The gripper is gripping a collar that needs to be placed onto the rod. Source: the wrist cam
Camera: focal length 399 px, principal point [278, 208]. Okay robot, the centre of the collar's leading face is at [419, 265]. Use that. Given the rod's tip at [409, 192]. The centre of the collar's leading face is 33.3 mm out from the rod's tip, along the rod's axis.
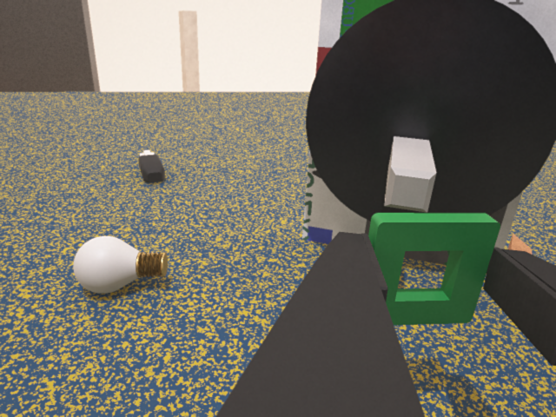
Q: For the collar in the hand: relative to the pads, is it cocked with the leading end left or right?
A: Left
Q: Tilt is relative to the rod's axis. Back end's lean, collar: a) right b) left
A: a
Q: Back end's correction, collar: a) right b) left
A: b
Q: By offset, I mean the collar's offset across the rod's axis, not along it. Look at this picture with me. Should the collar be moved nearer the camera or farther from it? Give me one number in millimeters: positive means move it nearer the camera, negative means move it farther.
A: +9.8 mm
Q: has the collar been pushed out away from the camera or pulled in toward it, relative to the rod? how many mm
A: pushed out away from the camera, 9.8 mm
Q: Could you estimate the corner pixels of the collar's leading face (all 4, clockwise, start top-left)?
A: [371, 212], [489, 212], [460, 310], [355, 313]
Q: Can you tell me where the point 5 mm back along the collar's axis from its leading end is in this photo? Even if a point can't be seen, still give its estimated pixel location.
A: [427, 274]
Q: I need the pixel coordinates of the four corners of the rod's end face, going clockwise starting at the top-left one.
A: [395, 174], [429, 179], [422, 208], [390, 204]
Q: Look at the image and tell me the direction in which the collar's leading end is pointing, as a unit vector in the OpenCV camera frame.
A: [-0.09, -0.41, 0.91]
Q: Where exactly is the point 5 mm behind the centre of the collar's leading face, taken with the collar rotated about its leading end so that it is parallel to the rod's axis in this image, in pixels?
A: [420, 274]
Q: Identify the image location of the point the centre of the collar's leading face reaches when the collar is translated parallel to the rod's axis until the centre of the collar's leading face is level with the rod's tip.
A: [416, 217]
